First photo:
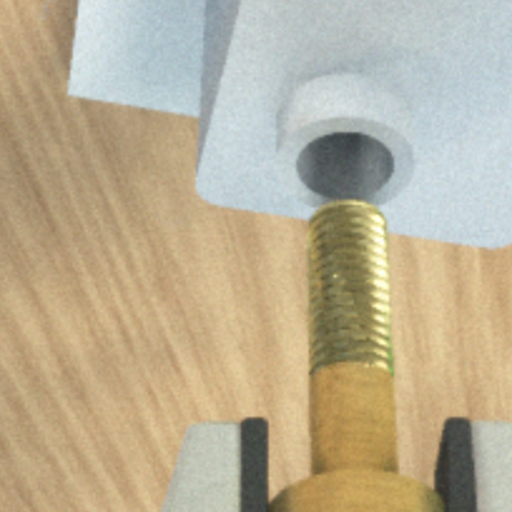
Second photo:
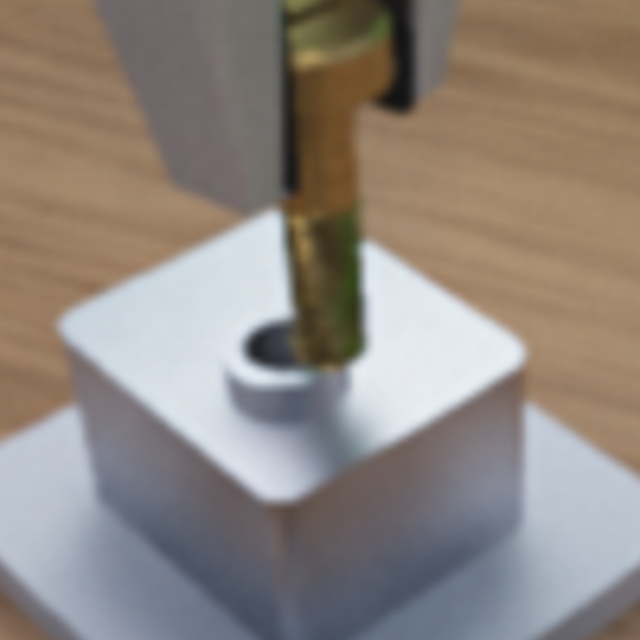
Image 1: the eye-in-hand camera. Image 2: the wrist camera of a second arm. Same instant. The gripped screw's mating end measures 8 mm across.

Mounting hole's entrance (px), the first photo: x=345, y=166
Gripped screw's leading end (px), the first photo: x=347, y=224
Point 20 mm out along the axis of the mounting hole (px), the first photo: x=346, y=341
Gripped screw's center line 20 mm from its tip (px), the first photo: x=352, y=397
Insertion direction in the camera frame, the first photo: [0.01, -0.88, 0.48]
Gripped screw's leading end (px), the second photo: x=331, y=349
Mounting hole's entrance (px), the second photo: x=284, y=344
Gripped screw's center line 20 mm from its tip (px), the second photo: x=317, y=183
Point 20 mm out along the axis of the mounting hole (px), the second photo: x=265, y=183
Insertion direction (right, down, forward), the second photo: [-0.01, 0.77, 0.64]
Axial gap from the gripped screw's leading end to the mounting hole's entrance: 1.8 mm
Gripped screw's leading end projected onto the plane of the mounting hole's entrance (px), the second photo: x=333, y=363
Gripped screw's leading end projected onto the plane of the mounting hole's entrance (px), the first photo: x=346, y=209
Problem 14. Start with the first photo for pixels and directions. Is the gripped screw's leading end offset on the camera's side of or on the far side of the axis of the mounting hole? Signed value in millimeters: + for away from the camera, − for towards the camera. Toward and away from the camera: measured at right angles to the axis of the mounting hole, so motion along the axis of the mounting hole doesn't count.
6.1
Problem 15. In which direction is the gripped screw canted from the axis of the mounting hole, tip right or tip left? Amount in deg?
1° left
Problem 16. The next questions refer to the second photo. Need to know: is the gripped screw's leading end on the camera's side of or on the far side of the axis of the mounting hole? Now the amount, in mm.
3.8 mm to the camera's side
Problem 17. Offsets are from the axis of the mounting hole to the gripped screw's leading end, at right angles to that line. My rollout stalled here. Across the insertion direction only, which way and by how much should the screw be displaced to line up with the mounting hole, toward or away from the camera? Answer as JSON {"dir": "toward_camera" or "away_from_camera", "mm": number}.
{"dir": "away_from_camera", "mm": 3.8}
